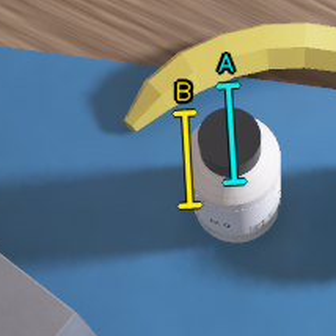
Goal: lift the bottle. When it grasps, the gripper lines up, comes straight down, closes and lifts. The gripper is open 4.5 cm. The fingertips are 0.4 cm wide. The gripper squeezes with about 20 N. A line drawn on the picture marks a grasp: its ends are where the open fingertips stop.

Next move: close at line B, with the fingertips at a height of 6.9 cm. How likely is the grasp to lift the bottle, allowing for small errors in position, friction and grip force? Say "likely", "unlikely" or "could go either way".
unlikely
